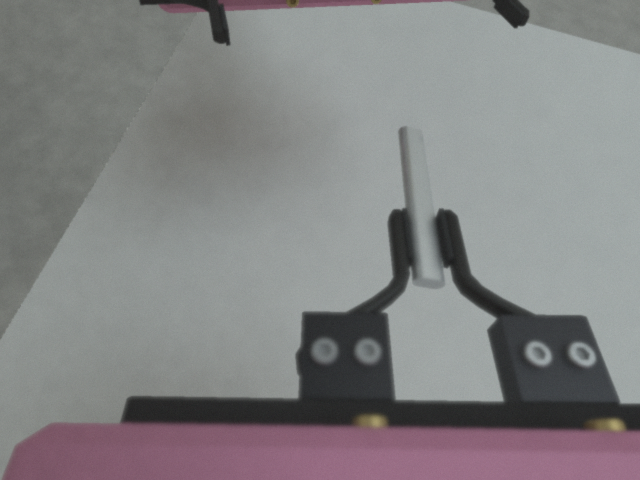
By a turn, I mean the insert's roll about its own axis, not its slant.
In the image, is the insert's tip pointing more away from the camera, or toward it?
away
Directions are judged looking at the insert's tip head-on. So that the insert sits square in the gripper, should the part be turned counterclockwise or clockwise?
clockwise
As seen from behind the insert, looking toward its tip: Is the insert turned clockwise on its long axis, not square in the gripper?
yes
